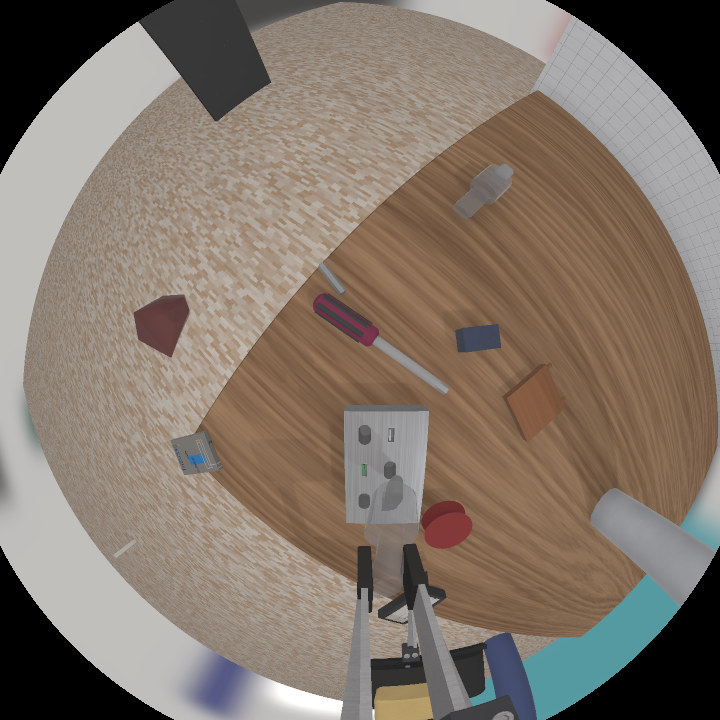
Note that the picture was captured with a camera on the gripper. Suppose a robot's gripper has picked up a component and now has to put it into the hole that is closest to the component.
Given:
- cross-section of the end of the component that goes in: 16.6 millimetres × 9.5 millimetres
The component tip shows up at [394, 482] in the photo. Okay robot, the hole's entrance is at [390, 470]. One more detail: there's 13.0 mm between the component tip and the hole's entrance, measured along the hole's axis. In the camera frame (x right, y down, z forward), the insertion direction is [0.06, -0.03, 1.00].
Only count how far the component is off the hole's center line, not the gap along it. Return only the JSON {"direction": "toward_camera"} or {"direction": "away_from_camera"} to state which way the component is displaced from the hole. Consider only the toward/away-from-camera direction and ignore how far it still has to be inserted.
{"direction": "away_from_camera"}

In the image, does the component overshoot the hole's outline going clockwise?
Yes.

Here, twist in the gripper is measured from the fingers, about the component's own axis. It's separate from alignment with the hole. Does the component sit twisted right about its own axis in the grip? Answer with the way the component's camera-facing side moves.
Yes

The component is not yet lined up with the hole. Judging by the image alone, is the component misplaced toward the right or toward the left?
Toward the right

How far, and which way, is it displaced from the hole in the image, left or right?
2.4 mm right

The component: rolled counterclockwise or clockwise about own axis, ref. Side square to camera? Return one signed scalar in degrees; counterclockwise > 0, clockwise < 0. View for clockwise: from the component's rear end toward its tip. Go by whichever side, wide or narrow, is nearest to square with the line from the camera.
-29

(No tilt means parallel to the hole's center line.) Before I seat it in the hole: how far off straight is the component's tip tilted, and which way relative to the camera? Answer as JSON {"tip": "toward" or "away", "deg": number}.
{"tip": "toward", "deg": 2}

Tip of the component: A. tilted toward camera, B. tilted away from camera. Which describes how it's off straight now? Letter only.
A

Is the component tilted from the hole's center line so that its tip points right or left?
Right
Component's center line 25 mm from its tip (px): [393, 500]
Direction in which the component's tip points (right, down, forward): [0.15, -0.07, 0.99]
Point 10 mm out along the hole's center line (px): [390, 475]
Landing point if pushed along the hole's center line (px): [393, 475]
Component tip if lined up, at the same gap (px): [390, 477]
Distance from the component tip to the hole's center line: 6.0 mm
